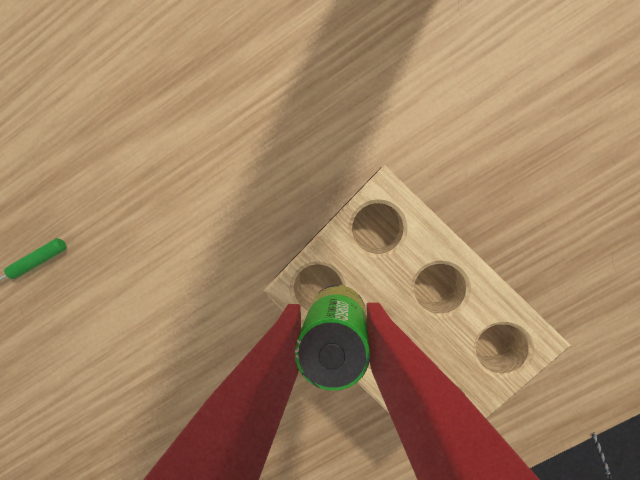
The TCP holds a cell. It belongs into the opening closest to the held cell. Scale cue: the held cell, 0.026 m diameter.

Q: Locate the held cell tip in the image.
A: (337, 311)
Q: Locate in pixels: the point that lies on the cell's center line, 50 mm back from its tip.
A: (331, 355)
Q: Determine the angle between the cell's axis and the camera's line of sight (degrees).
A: 17.3°
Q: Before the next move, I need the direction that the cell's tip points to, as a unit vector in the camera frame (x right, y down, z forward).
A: [0.08, -0.12, 0.99]
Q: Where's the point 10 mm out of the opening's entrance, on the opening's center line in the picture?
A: (315, 294)
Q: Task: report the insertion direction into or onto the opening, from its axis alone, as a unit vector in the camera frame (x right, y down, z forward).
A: [0.10, -0.11, 0.99]
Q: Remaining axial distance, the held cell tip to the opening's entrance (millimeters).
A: Can't tell exactly from nearly end-on: roughly 29 to 52 mm. A side view would help.
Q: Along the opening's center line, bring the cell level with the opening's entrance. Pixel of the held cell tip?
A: (341, 295)
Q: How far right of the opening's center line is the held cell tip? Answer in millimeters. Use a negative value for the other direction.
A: 13
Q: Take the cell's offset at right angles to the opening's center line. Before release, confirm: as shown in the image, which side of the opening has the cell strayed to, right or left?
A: Right
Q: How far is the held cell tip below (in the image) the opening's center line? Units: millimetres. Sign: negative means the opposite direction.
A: 3
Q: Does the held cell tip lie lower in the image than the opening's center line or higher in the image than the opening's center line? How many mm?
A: Lower, 3 mm
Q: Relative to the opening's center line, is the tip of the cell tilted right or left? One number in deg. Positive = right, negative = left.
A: -1.0
